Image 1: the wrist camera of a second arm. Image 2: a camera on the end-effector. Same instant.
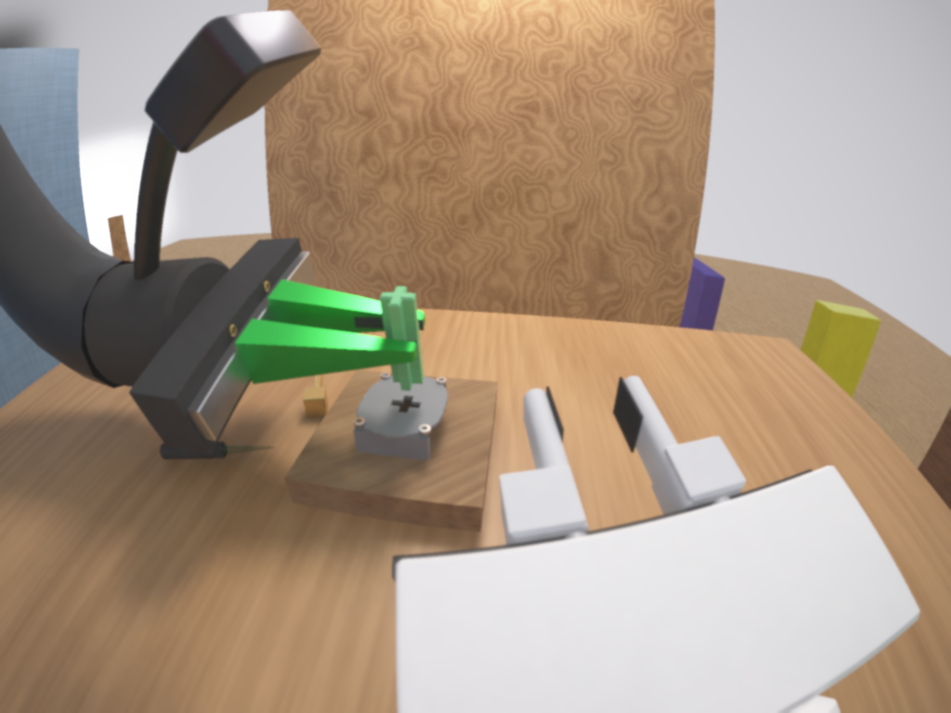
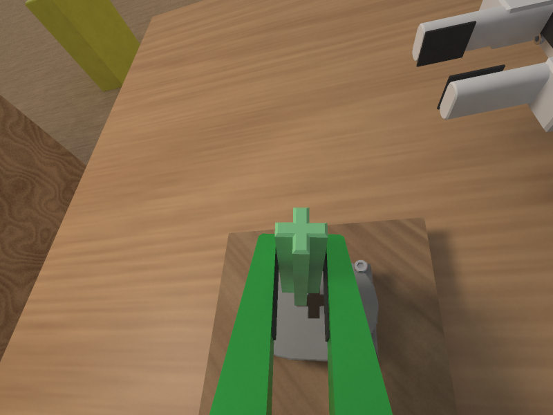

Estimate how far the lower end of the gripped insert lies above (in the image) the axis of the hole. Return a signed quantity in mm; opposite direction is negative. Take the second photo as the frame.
1.7
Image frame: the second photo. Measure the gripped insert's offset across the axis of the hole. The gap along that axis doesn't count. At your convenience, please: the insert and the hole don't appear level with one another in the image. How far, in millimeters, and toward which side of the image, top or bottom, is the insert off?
Toward the top, 1.7 mm
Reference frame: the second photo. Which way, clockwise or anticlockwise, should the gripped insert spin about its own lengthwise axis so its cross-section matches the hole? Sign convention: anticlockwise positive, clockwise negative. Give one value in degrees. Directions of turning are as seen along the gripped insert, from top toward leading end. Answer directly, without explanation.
-2
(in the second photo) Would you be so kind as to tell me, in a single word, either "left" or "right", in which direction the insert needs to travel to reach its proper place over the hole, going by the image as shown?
right
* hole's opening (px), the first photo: [405, 403]
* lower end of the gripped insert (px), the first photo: [408, 381]
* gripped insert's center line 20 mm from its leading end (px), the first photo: [404, 348]
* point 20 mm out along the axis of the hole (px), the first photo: [403, 366]
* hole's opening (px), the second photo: [313, 300]
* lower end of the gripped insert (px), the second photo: [300, 288]
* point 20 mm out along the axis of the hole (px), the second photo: [301, 283]
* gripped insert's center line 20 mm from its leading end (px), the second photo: [300, 268]
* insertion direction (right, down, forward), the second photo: [0.30, 0.51, 0.80]
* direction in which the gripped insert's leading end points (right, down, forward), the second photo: [0.06, 0.52, 0.85]
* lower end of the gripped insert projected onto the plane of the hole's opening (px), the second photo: [307, 296]
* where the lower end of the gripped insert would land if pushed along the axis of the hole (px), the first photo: [410, 400]
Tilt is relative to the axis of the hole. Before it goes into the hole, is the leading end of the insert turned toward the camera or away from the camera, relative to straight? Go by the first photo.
away
